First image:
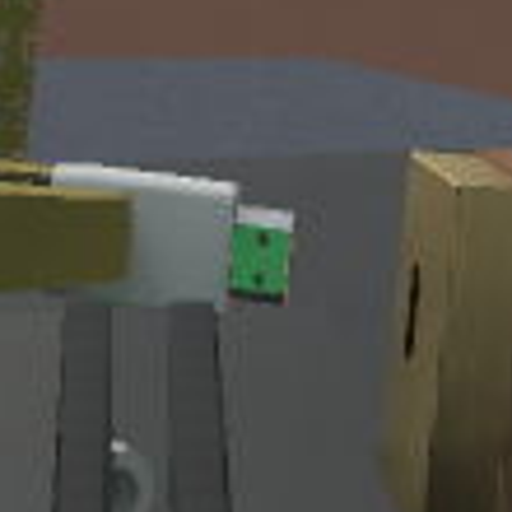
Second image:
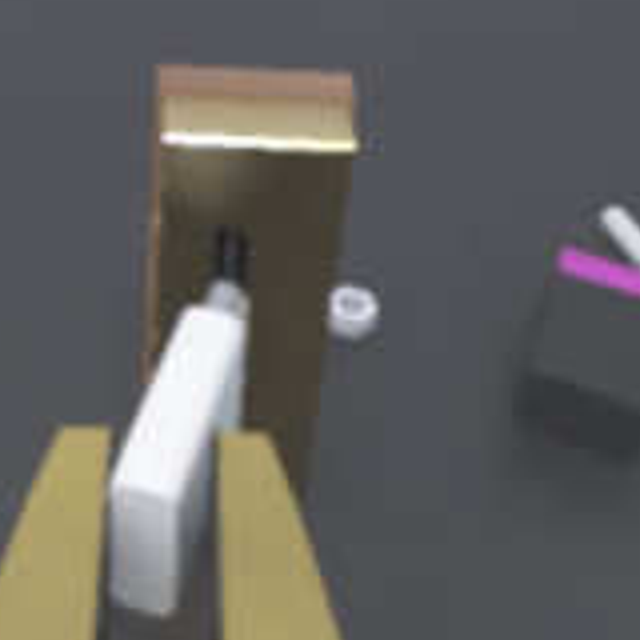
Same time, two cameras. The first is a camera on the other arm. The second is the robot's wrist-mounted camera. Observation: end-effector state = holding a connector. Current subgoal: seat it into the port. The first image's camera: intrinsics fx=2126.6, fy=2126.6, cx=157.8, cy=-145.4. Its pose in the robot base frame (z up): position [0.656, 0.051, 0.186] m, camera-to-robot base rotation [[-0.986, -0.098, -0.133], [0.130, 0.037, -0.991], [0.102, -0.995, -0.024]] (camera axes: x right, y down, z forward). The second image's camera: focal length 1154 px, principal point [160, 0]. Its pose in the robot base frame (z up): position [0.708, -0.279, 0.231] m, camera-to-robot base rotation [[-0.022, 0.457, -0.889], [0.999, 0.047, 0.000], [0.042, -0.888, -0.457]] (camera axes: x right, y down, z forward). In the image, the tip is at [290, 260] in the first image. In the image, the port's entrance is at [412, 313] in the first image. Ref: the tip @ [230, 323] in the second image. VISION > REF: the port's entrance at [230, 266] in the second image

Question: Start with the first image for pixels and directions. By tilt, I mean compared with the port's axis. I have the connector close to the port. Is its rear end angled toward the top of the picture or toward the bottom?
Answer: Top

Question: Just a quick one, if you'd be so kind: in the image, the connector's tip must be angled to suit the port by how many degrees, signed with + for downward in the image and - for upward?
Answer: -3°

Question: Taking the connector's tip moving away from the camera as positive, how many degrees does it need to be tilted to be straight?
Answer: 16°

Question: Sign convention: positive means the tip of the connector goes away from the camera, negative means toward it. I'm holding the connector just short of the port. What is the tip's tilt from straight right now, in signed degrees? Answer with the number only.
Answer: -16

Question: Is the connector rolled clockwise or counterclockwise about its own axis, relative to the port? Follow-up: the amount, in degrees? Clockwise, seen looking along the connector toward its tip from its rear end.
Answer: Counterclockwise, 1 degree

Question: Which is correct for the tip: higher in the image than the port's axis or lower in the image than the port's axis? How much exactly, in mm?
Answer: Higher, 6.6 mm

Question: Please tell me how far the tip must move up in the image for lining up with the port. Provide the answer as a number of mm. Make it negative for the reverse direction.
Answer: -6.6

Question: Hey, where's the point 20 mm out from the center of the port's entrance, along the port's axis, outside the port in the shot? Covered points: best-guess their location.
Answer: [285, 304]

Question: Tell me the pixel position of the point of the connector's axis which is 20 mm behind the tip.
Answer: [161, 242]

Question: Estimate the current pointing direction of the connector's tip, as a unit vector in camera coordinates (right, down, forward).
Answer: [0.98, 0.10, -0.16]

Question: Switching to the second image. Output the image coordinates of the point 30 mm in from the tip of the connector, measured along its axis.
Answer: [162, 497]

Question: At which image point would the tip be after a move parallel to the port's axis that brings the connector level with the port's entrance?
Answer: [226, 232]

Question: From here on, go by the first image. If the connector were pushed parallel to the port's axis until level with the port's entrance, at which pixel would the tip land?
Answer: [415, 269]
